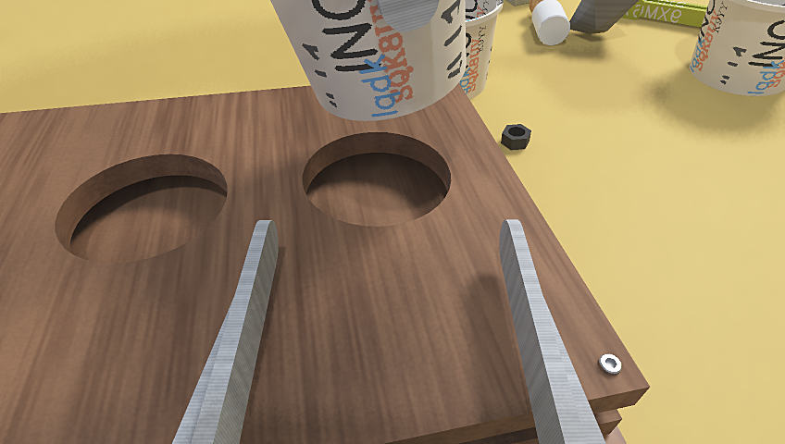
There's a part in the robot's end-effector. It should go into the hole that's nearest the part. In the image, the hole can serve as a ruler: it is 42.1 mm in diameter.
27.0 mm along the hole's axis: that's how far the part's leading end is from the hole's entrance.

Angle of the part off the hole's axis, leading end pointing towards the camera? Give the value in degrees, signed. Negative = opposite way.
-2.7
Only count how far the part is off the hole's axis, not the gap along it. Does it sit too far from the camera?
Yes.
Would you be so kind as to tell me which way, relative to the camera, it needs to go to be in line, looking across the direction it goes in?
Toward the camera
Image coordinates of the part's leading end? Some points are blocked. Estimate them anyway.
[389, 74]
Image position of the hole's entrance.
[376, 173]
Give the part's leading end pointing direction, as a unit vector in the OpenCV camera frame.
[0.21, 0.66, 0.72]
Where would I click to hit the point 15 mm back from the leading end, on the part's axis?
[375, 16]
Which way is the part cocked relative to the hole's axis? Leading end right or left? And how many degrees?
right, 12.8 degrees
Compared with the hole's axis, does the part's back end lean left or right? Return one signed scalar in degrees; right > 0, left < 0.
-12.8
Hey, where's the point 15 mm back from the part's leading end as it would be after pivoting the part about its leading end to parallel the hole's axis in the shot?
[390, 13]
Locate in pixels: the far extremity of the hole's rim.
[377, 132]
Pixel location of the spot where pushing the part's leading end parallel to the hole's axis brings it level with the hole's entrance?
[388, 159]
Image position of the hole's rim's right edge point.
[450, 174]
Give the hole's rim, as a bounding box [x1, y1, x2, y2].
[302, 132, 450, 226]
